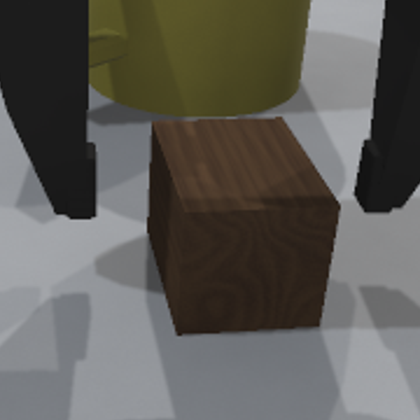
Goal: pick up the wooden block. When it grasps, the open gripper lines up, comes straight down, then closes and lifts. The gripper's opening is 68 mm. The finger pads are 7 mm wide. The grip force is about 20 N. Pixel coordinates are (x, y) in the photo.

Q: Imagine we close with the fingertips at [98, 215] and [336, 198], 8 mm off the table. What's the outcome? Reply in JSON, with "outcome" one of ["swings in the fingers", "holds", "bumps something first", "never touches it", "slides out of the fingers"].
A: {"outcome": "holds"}
